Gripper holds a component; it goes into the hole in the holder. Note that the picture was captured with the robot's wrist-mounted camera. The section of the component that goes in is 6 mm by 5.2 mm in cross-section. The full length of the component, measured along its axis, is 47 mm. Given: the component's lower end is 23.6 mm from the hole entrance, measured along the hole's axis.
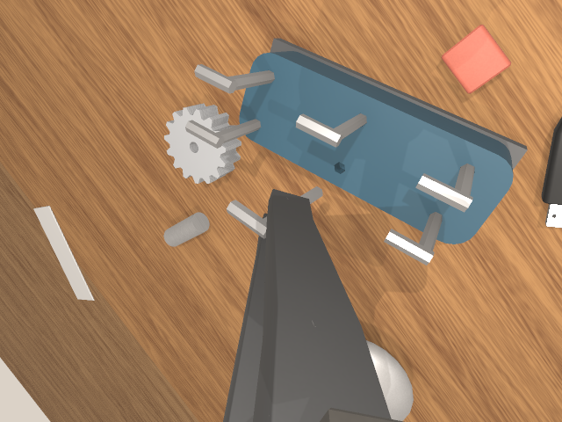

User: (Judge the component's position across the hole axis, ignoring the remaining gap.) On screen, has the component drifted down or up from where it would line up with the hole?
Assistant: Down
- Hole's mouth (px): [339, 168]
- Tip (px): [317, 192]
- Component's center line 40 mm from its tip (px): [267, 224]
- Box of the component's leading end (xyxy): [312, 186, 323, 198]
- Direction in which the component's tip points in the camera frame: [0.55, -0.34, 0.76]
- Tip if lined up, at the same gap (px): [322, 182]
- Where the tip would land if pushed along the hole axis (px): [335, 176]
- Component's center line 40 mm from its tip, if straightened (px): [276, 228]
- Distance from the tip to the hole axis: 5.2 mm
